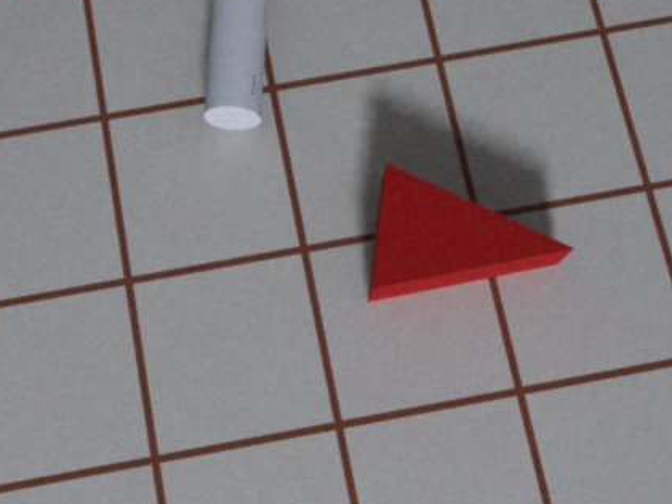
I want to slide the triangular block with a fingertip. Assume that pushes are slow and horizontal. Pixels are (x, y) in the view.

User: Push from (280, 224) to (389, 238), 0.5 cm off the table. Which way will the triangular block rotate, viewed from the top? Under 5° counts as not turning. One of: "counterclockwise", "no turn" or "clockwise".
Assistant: no turn
